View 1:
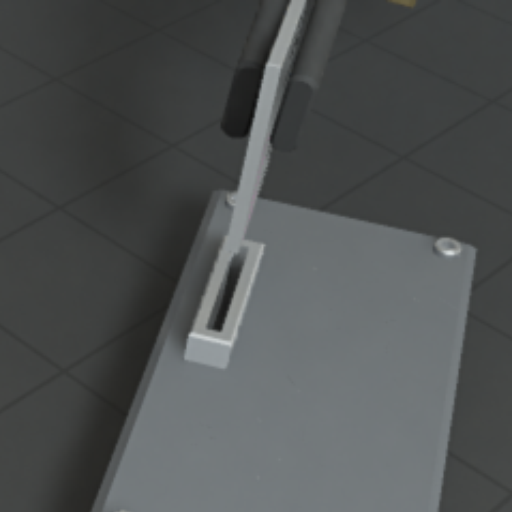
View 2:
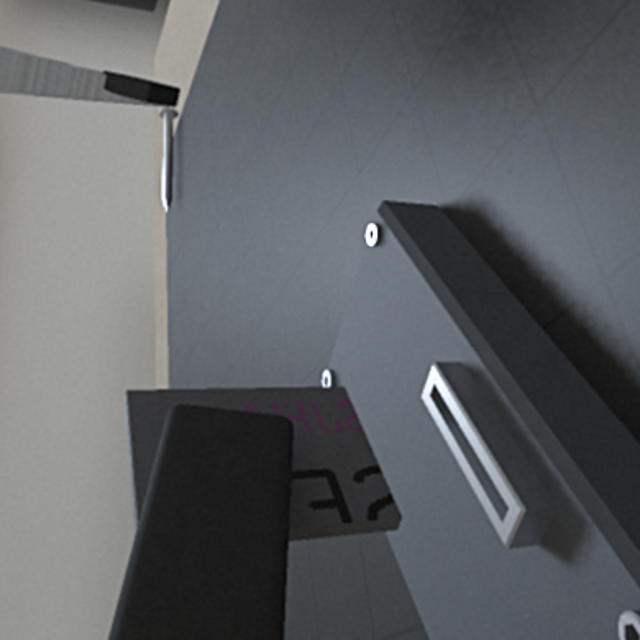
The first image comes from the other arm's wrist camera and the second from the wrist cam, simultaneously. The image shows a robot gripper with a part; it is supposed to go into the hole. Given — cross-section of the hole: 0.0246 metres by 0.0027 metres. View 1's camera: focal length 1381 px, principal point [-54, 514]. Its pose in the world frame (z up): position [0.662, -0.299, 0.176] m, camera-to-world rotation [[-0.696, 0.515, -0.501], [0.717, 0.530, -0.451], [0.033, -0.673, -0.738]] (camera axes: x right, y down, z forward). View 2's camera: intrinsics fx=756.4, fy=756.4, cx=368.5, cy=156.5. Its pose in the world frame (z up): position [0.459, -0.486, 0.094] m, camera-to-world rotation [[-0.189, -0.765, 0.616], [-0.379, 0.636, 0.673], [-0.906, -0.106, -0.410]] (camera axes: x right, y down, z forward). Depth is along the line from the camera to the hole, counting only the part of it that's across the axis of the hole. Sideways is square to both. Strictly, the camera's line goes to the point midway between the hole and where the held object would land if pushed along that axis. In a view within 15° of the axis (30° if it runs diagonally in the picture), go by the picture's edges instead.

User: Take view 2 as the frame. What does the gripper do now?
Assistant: It's lined up and straight, so push it straight in.

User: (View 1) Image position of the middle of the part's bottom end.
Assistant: [245, 210]

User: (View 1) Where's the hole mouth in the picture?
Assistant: [228, 286]

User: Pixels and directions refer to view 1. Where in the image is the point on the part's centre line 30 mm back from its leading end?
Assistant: [285, 37]

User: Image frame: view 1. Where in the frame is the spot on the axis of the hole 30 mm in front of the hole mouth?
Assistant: [264, 130]

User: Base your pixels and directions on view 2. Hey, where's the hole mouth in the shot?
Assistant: [465, 446]

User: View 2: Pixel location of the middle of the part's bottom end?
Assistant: [369, 451]

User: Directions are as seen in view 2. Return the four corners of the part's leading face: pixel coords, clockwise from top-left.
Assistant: [345, 386], [403, 517], [398, 530], [342, 397]

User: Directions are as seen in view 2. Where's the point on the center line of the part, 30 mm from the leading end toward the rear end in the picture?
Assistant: [146, 463]

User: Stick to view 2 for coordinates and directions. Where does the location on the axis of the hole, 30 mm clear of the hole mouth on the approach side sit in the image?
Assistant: [268, 458]

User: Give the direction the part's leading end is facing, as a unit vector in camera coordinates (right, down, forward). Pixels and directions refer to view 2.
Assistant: [0.91, 0.11, 0.41]

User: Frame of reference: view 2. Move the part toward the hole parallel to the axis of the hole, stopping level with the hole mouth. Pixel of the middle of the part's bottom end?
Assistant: [464, 445]

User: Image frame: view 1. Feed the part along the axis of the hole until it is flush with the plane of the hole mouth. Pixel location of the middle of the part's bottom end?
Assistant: [228, 287]
